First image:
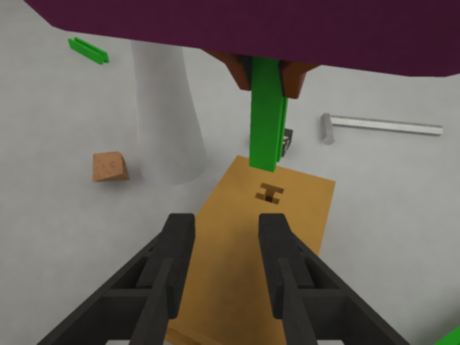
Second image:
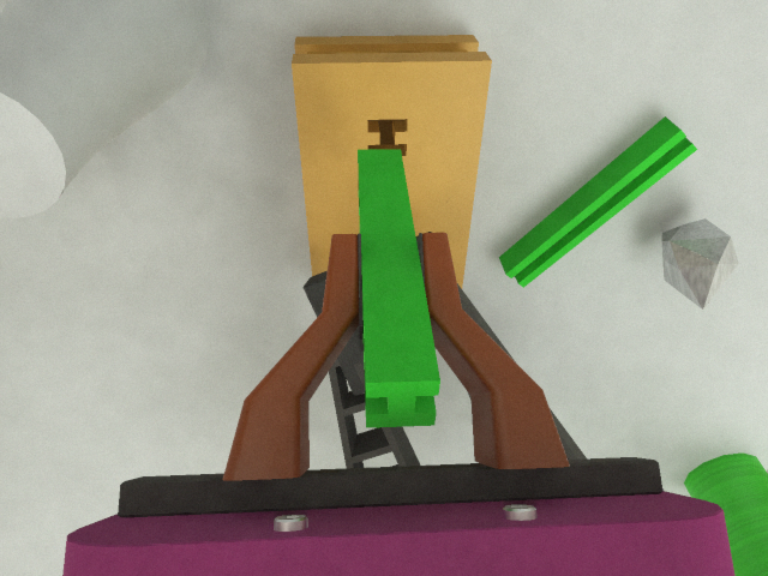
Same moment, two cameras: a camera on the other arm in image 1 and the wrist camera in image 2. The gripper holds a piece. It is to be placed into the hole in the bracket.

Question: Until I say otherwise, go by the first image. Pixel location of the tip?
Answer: [265, 162]
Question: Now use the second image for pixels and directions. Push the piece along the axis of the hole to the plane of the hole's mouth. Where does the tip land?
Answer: [374, 139]
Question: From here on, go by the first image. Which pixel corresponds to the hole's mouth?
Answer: [269, 193]
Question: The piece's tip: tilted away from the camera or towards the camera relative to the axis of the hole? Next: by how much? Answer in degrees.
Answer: 0.3 degrees towards
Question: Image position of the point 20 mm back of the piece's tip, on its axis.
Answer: [268, 122]
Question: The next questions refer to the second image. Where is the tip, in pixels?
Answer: [379, 168]
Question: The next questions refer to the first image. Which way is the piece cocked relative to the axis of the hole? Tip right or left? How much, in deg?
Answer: 1.4 degrees right
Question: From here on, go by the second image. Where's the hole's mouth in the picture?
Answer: [387, 138]
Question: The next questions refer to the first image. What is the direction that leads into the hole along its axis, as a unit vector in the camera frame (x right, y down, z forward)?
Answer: [-0.01, 0.76, 0.65]
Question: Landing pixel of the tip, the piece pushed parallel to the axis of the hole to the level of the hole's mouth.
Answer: [262, 191]
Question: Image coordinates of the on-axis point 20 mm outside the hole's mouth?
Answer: [273, 160]
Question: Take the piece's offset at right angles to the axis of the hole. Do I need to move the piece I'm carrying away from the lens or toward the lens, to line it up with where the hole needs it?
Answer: I need to move it toward the lens.
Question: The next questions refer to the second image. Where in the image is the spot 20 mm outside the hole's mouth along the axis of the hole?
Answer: [393, 171]
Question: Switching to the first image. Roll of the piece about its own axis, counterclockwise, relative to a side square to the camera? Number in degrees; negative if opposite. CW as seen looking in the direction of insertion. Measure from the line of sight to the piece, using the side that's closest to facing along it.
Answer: -16.1
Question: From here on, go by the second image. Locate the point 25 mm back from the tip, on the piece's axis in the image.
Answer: [384, 220]
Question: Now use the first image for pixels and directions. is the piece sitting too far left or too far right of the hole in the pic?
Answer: too far left
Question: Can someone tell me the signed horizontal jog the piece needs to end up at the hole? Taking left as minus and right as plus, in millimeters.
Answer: +4 mm
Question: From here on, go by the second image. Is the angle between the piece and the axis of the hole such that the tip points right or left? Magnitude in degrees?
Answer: 1.5 degrees right
